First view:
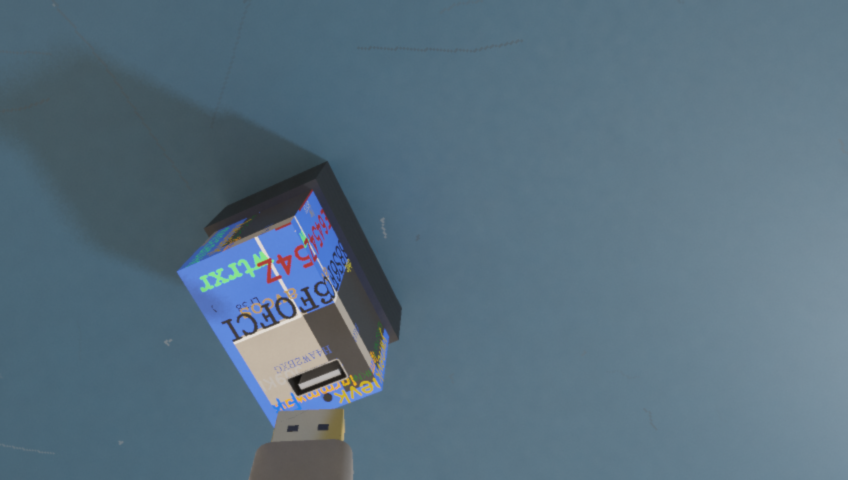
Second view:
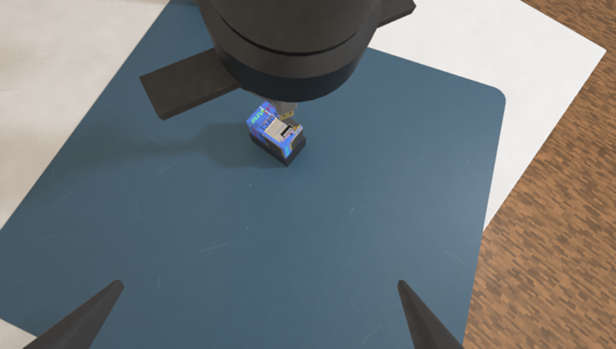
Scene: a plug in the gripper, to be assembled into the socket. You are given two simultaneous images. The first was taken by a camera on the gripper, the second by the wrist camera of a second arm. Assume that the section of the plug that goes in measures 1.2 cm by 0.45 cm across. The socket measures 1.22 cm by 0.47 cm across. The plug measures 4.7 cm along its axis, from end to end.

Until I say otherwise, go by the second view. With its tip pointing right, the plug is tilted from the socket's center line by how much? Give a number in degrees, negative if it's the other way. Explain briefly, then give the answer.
Tip at (285, 116)
10 mm back along its center line: (285, 109)
If it were straight, that would be at (284, 109)
The difference has a component of 1.1 px right
At about 1.33 px/mm, that's 1.1 / 1.33 = 0.8 mm
Its tail end leans asin(0.8 / 10) = 5° that way, so its tip points left
Answer: -5

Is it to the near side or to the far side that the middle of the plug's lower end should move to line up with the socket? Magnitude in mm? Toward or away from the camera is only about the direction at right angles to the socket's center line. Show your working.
The second view: tip at (285, 116), socket at (286, 130)
The first view: tip at (311, 419), socket at (317, 378)
Let g be the gap along the axis, d the offset away from the second view's camera, and s the offset to the right in the second view
s ≈ 1.2 mm
In the second view it looks 11.5 mm out along the axis: 0.44 g + 0.9 d - 0.01 s = 11.5
In the first view it looks 7.3 mm out along the axis: 0.55 g - 0.83 d + 0.02 s = 7.3
Solving: g = 18.7 mm, d = 3.6 mm
Answer: near side, 3.6 mm

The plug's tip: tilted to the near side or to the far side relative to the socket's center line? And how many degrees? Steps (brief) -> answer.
Tip at (285, 116)
10 mm back along its center line: (285, 109)
If it were straight, that would be at (284, 109)
The difference has a component of 0.3 px to the far side
At about 1.18 px/mm, that's 0.3 / 1.18 = 0.3 mm
Its tail end leans asin(0.3 / 10) = 2° that way, so its tip points to the near side
Answer: near side, 2 deg

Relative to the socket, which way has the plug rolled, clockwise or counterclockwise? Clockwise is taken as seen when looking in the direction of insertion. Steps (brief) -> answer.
Across its tip, its midline runs from (278, 118) to (292, 113)
Matched to the socket, that would run from (280, 121) to (290, 110)
So it's rolled about 24° clockwise
Answer: clockwise
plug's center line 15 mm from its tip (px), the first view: (303, 474)
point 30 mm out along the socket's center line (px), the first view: (287, 474)
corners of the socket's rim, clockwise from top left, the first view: (286, 379), (337, 359), (347, 377), (297, 396)
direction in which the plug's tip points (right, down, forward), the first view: [-0.07, -0.35, 0.94]
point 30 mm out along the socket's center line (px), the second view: (283, 113)
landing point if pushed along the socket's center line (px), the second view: (287, 126)
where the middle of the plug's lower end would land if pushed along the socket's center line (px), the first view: (327, 365)

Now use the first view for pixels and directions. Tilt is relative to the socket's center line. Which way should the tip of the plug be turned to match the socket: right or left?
Right

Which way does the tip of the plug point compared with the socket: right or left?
Left
